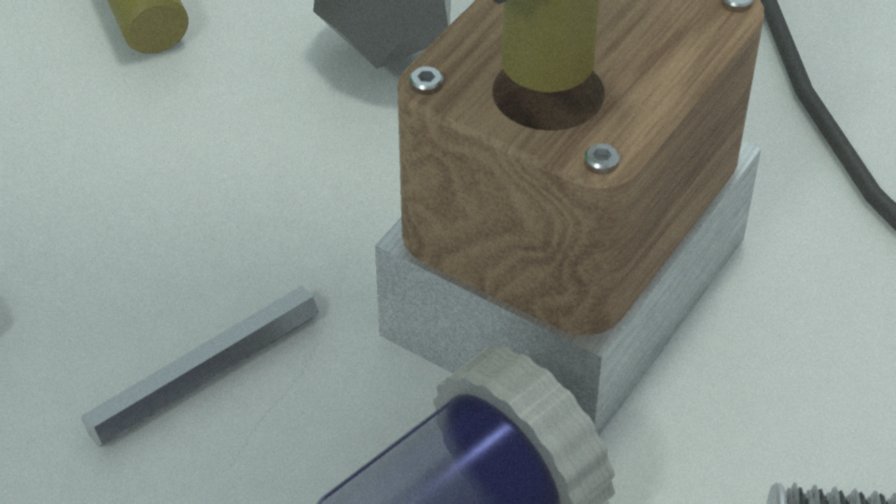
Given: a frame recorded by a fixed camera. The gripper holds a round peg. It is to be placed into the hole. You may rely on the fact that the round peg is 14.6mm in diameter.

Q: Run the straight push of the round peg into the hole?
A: Yes. It's lined up and straight, so slide it straight in.
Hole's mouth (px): [548, 91]
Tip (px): [547, 65]
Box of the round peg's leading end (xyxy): [507, 39, 586, 92]
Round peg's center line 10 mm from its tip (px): [550, 16]
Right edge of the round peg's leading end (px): [587, 67]
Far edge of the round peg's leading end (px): [548, 39]
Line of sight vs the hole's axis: 47.7°
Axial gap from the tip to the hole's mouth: 4.9 mm
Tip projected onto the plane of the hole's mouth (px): [546, 88]
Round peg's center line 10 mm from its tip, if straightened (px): [550, 16]
